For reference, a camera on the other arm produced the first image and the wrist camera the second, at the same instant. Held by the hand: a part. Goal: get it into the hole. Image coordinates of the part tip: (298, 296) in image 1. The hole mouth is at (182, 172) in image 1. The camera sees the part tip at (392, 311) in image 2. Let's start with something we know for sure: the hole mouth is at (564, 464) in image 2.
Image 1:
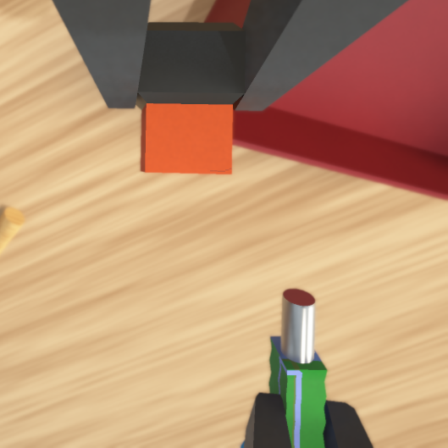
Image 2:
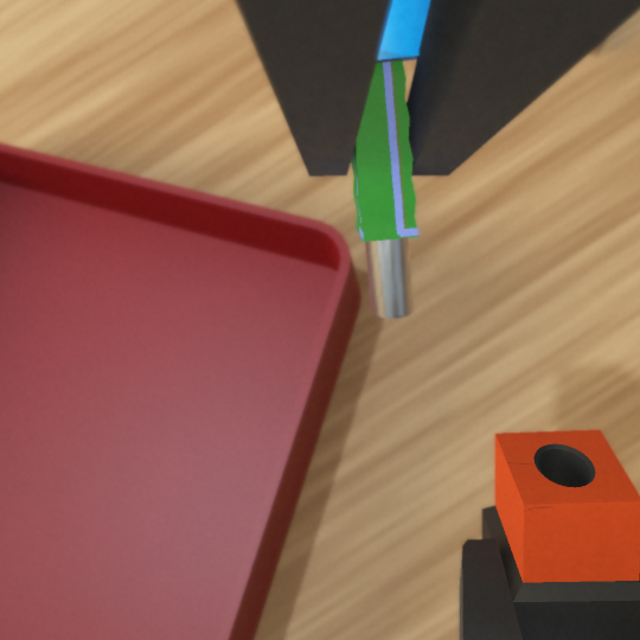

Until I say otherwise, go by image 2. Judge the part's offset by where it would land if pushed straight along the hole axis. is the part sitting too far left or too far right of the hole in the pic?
too far left

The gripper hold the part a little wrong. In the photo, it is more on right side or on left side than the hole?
Left side

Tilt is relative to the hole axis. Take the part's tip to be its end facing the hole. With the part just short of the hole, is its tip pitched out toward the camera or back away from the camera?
Out toward the camera

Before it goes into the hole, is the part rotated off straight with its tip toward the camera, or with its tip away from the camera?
It's rotated with its tip toward the camera.

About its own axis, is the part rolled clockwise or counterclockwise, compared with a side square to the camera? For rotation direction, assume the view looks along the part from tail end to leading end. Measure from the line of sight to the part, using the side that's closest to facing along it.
counterclockwise

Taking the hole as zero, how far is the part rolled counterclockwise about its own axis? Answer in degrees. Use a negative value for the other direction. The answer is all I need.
0.0

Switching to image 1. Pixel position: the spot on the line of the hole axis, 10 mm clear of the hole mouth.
(181, 232)

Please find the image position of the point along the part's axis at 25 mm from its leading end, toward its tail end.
(294, 432)

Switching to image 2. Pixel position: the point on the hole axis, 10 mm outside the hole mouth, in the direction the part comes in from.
(565, 393)

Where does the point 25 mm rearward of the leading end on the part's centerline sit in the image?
(375, 110)

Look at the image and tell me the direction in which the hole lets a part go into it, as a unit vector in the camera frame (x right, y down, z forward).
[0.10, 0.95, 0.30]

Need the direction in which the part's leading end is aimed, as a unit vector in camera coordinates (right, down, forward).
[0.11, 0.99, 0.11]

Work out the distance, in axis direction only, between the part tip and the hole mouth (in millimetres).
20.6 mm

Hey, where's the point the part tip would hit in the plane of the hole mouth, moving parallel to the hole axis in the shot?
(397, 457)

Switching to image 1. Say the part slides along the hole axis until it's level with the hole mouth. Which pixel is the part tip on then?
(300, 175)
